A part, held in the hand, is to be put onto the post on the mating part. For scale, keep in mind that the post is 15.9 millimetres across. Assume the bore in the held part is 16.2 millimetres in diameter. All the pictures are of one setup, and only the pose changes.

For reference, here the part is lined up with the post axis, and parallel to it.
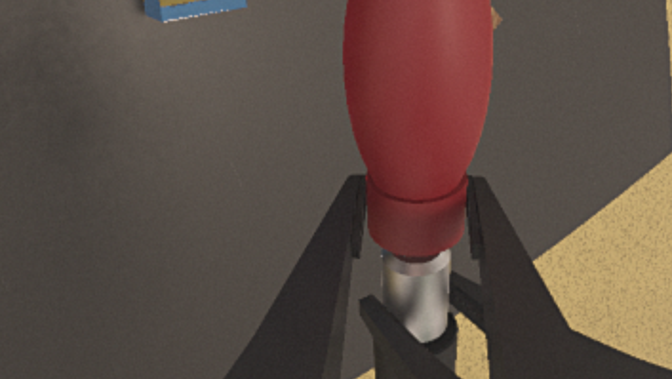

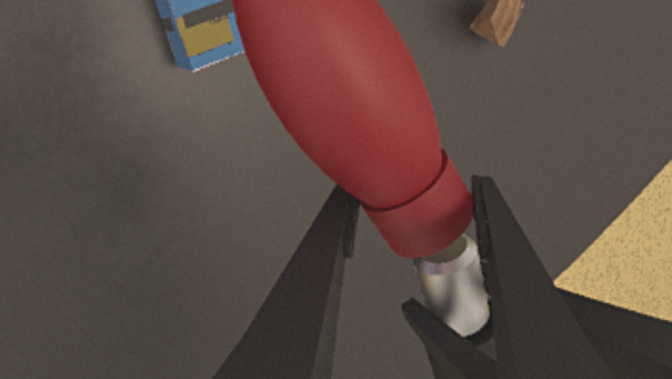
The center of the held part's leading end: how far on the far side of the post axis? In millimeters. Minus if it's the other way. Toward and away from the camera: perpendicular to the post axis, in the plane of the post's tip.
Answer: -5.8

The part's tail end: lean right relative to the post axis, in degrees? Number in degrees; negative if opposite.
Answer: -16

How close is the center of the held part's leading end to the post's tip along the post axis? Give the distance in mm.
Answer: 12.1 mm

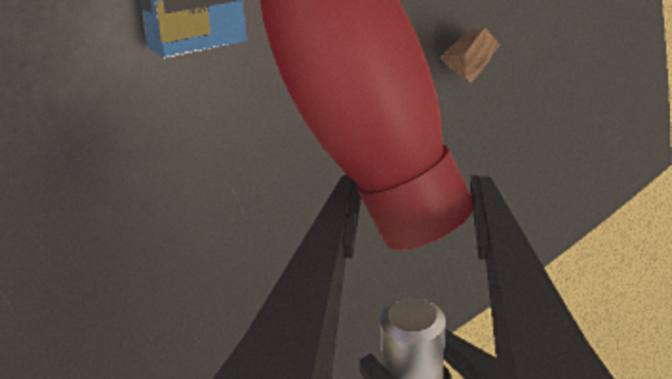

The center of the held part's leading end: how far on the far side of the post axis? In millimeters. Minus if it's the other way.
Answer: 0.7

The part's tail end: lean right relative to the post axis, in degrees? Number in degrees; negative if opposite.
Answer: -25

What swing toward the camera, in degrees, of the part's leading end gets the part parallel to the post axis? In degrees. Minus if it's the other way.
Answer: -14

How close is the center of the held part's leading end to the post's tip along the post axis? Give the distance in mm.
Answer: 28.0 mm
